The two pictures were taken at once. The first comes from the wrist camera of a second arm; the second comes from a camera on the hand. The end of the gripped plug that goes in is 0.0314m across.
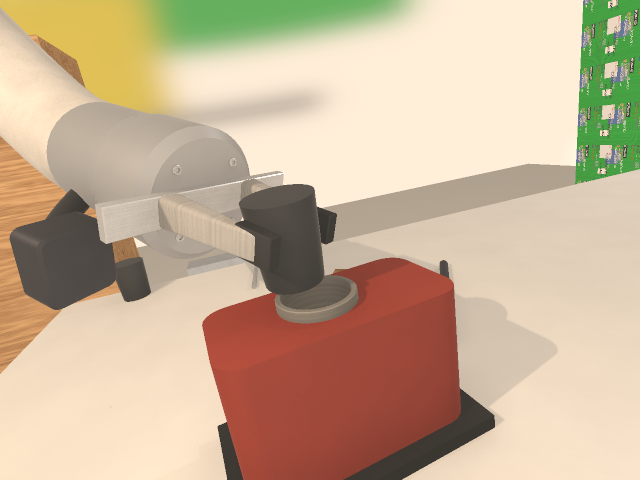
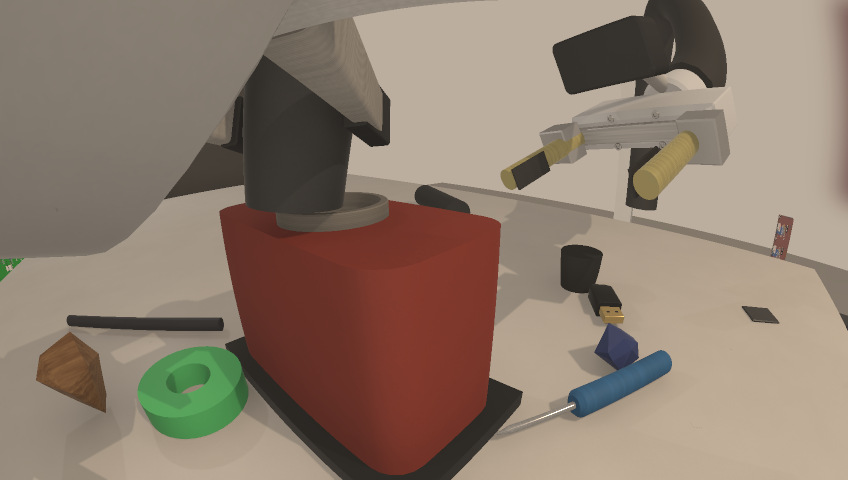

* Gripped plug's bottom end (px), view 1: (295, 278)
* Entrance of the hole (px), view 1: (315, 291)
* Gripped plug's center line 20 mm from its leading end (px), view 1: (286, 240)
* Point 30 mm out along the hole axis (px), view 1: (304, 227)
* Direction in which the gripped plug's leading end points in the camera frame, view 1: [0.16, 0.90, 0.39]
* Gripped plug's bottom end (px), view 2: (294, 203)
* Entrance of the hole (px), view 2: (331, 201)
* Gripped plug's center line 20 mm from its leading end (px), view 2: (297, 133)
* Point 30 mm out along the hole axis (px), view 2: (326, 108)
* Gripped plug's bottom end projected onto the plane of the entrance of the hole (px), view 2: (295, 212)
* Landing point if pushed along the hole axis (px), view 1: (295, 283)
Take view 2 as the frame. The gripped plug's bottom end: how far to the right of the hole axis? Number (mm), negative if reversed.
-11.5
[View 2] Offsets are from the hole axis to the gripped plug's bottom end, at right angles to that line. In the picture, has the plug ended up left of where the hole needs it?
Yes
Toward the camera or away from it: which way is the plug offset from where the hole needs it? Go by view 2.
Toward
